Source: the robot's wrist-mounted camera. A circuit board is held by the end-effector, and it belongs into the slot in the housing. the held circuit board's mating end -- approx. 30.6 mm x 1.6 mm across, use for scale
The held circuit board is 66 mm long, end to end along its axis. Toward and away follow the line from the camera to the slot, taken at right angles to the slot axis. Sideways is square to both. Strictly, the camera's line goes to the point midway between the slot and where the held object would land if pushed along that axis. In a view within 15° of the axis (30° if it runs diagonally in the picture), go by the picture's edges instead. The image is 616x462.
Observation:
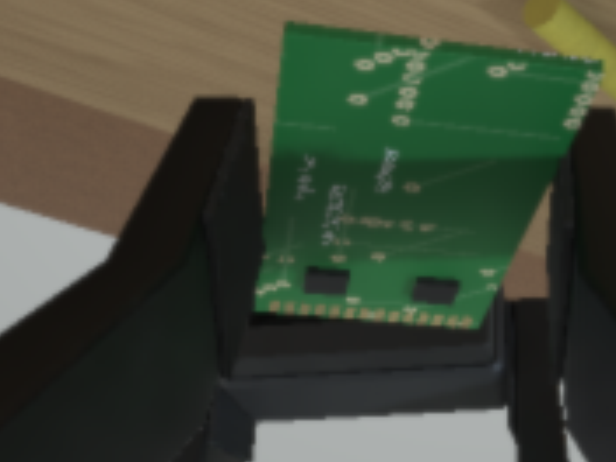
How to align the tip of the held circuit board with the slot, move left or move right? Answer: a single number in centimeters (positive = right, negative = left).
-0.16
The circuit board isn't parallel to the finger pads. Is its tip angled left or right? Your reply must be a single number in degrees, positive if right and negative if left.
-10
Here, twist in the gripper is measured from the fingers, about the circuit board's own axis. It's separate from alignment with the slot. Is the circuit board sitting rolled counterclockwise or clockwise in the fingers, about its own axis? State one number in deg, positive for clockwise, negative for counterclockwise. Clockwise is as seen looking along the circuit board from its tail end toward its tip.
0
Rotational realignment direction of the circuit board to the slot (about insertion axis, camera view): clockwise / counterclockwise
counterclockwise
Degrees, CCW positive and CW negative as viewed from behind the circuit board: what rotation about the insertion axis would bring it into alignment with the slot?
2°
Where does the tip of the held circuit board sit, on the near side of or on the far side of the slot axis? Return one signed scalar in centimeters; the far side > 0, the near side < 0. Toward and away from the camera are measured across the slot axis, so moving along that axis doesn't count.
-0.85
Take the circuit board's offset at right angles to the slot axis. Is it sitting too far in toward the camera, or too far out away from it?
Too far in toward the camera
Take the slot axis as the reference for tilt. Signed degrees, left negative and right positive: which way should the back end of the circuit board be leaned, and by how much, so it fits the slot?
-15°
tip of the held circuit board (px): (368, 314)
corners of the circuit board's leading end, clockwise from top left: (256, 299), (478, 317), (477, 329), (254, 311)
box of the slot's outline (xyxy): [247, 294, 457, 327]
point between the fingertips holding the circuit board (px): (406, 179)
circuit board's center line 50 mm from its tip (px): (422, 133)
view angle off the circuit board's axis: 21°
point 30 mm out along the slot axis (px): (312, 230)
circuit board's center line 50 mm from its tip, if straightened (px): (285, 143)
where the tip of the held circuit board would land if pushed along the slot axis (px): (387, 354)
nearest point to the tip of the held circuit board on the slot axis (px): (331, 268)
